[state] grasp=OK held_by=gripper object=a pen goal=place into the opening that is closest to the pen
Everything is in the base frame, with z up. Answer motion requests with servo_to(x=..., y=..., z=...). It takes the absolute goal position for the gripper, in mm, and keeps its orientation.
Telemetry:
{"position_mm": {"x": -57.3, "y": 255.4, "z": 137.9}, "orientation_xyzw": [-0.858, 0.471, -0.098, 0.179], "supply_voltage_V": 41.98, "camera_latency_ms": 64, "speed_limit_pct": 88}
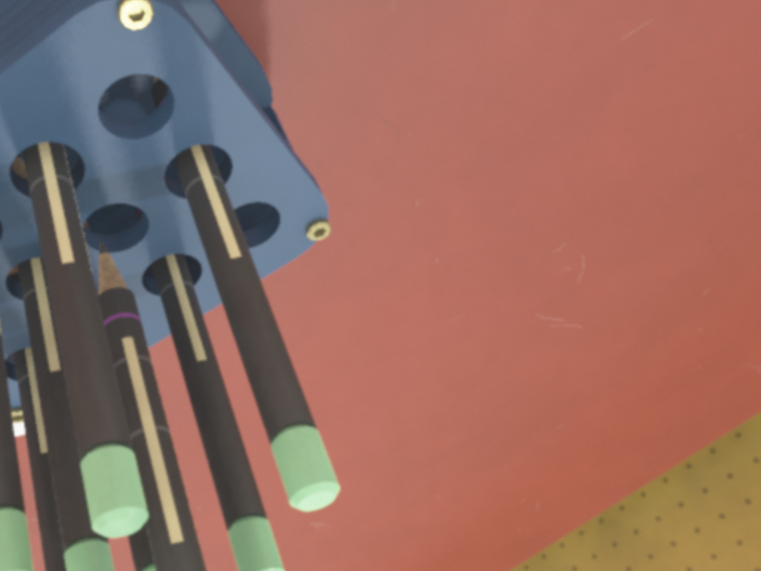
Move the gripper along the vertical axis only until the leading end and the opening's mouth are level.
servo_to(x=-57.3, y=255.4, z=137.1)
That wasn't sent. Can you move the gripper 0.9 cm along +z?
servo_to(x=-57.3, y=255.4, z=146.9)
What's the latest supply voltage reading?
41.98 V
